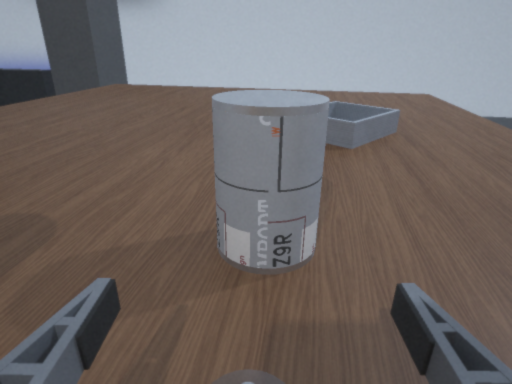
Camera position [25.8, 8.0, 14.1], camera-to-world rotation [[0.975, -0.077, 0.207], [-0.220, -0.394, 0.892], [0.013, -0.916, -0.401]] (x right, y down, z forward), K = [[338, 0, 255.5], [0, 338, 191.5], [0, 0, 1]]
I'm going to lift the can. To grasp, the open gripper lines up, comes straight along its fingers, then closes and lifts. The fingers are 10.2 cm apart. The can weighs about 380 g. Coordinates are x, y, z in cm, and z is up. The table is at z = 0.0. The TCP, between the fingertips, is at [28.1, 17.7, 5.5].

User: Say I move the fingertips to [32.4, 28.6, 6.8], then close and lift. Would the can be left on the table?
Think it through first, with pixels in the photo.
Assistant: Open fingertips: [206, 161] and [358, 163]
Their height above the table: 6.8 cm
Way in: clear.
The fingers overlap it by 3.2 cm from their tips.
Width at the pads: 7.2 cm
Once gripped, the pads press on it about 15° from head-on.
Weight: about 380 g
Center of mass: [268, 177]
The pads can hold that.
Answer: No

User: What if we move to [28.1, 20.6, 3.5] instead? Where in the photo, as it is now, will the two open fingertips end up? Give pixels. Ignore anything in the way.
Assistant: [133, 287] and [350, 290]

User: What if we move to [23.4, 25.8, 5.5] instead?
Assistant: [50, 209] and [233, 212]

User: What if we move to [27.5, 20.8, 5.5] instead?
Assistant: [115, 249] and [340, 252]

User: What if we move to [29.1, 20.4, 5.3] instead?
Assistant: [152, 255] and [377, 259]
